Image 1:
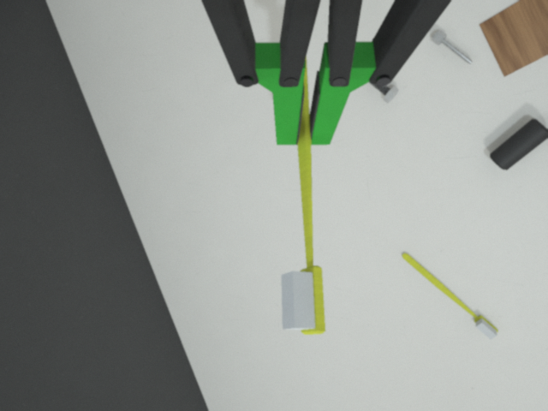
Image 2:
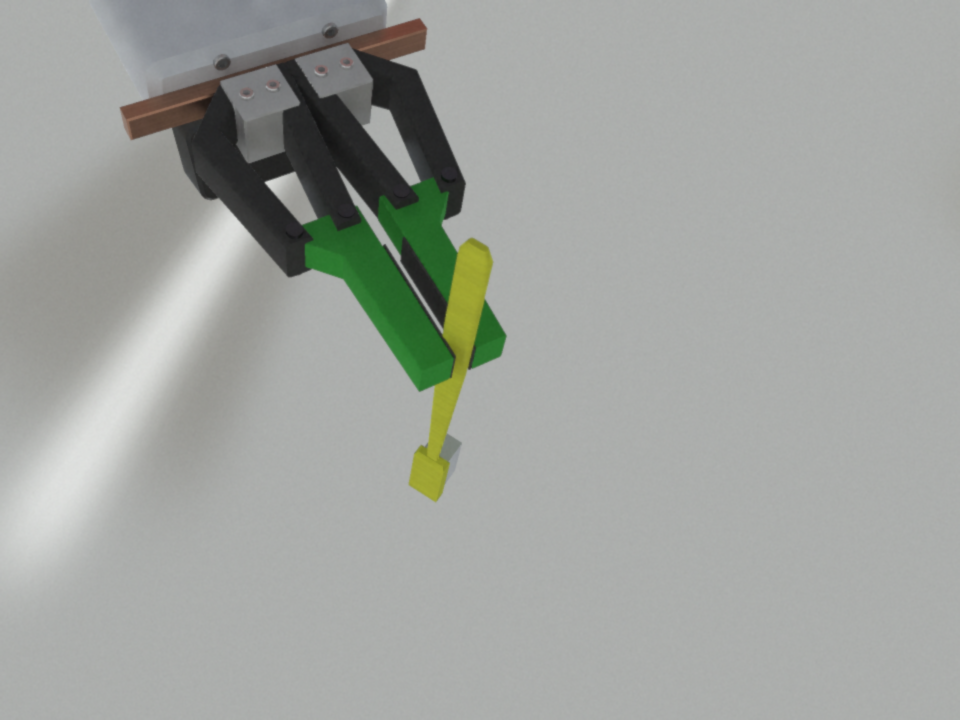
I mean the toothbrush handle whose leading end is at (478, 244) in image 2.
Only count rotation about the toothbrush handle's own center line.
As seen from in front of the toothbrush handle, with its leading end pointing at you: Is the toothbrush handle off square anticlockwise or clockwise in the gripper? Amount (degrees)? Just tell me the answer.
Anticlockwise, 28 deg
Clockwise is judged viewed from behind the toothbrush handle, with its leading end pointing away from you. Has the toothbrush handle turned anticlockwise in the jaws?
No
